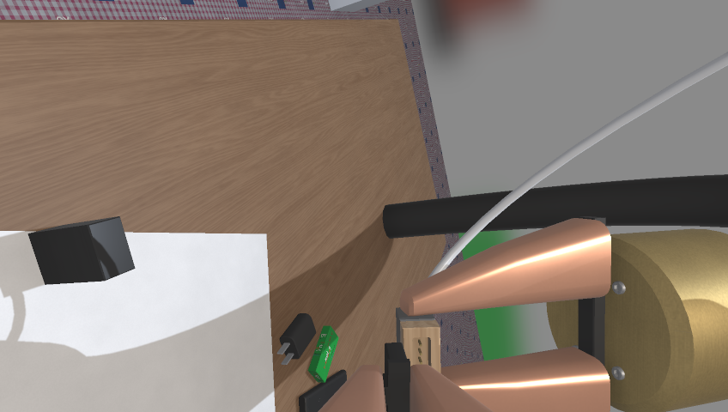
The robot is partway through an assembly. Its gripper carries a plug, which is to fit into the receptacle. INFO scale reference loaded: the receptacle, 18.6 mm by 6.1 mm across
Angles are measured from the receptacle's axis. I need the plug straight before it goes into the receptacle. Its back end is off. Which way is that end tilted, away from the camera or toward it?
Away from the camera.
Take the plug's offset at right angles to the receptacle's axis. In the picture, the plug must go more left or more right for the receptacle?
More right
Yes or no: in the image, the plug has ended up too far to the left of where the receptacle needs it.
Yes
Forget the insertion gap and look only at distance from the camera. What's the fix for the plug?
Move it away from the camera.
